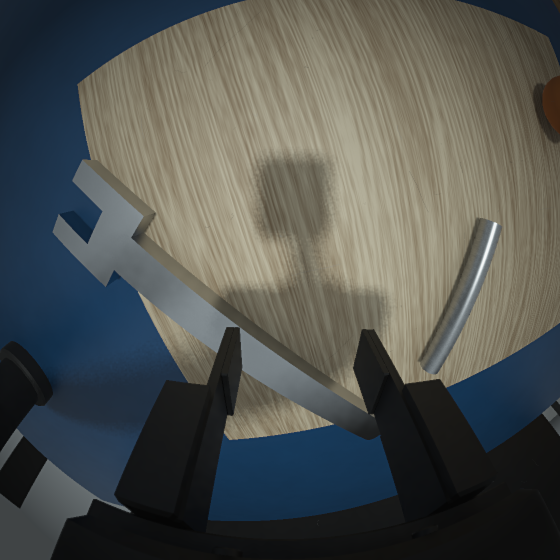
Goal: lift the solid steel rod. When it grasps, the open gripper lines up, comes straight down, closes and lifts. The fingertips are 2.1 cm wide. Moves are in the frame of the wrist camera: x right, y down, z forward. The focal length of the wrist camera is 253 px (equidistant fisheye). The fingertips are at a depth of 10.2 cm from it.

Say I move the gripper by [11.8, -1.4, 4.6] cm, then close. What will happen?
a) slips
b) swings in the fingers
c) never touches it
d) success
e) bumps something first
d

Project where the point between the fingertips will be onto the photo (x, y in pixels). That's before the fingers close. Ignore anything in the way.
[458, 300]
